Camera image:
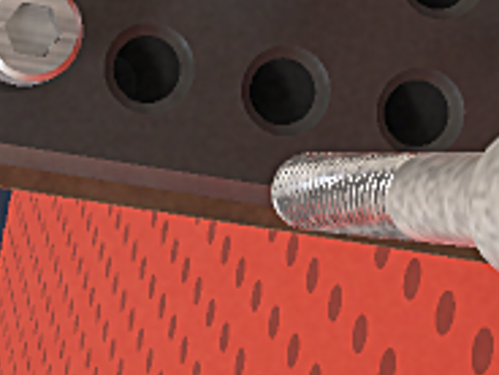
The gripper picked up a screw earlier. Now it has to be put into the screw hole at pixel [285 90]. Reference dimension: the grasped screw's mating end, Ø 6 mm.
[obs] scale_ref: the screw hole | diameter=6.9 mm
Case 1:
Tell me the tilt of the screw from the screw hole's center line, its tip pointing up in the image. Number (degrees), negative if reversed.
+2
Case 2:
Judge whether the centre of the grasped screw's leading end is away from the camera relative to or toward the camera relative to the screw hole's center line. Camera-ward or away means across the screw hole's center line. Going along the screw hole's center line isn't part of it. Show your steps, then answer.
Tip at [306, 191], screw hole at [285, 90]
Gap along the axis ≈ 40.5 mm
Pushed straight in, it lands at [181, 192]
Its miss has a component of 115.9 px toward the camera
Scale that way ≈ 9.65 px/mm
Offset = 115.9 / 9.65 = 12.0 mm
So: Toward
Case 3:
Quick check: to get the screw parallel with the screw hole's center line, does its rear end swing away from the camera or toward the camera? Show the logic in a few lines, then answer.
Tip at [306, 191]
20 mm back along its center line: [436, 197]
If it were straight, that would be at [403, 190]
The difference has a component of 32.4 px away from the camera
At about 15.1 px/mm, that's 32.4 / 15.1 = 2.1 mm
Its rear end leans asin(2.1 / 20) = 6° that way, so its tip points toward the camera
So: Toward
